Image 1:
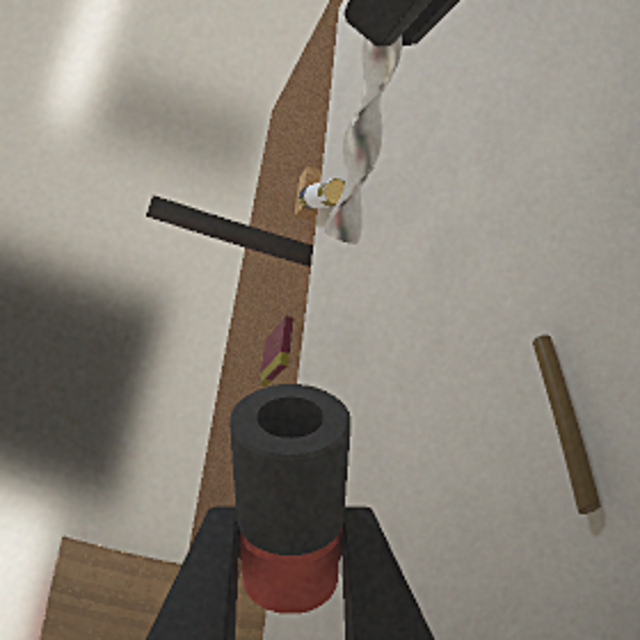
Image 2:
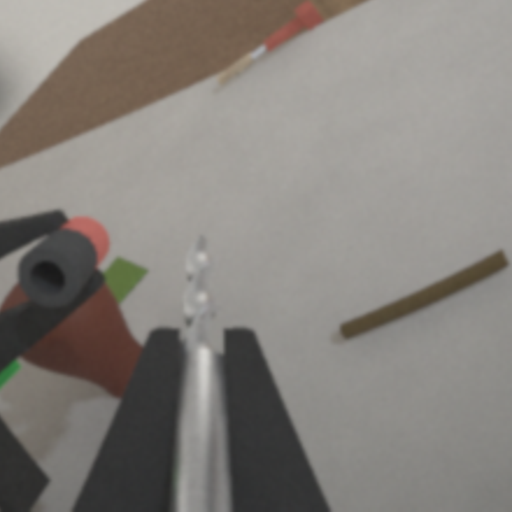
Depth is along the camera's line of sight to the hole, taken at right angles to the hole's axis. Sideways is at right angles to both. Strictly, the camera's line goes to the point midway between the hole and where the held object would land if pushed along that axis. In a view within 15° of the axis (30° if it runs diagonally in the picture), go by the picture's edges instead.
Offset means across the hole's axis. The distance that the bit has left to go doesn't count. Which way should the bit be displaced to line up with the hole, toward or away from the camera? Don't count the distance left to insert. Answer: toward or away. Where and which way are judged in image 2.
away
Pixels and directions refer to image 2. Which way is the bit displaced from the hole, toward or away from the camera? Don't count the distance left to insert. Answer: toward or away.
toward
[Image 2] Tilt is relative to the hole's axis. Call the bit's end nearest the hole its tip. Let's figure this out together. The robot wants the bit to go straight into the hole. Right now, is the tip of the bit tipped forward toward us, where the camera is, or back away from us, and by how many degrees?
Forward toward us, 8 degrees.
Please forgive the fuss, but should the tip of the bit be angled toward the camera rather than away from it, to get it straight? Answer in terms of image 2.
No
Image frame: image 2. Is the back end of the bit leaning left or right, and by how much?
Right, 7°
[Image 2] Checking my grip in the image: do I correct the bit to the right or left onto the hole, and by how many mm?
Left, 21.7 mm
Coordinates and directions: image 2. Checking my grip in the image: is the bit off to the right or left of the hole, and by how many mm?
Right, 21.7 mm
